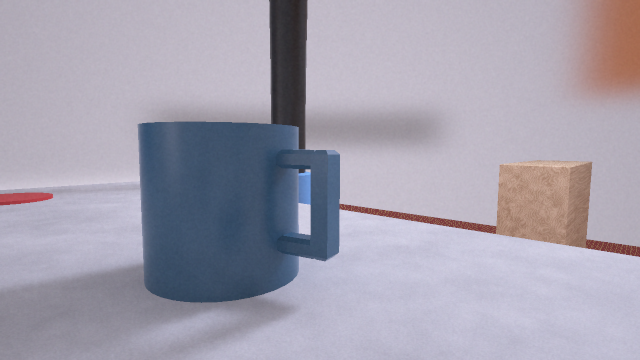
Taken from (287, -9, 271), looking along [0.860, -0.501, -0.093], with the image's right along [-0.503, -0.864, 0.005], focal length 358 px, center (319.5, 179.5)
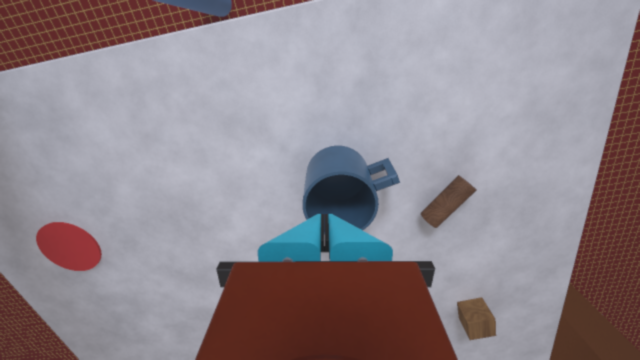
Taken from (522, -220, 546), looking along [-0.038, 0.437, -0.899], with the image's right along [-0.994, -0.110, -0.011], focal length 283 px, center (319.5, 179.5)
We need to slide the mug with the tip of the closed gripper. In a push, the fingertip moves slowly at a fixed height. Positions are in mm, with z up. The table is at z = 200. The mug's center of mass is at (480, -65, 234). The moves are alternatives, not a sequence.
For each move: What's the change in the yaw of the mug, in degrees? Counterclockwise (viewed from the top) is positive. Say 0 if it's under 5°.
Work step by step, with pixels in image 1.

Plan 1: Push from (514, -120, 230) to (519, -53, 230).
Center of mass: (232, 213)
Path: (293, 203) to (194, 210)
Looking along the push, its line passes 38 mm right of the center of mass.
Pushing on the right turns it counterclockwise.
Answer: 32

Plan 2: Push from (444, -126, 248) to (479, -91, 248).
Center of mass: (232, 213)
Path: (360, 189) to (275, 186)
Looking along the push, its line passes 17 mm right of the center of mass.
Pushing on the right turns it counterclockwise.
Answer: 26
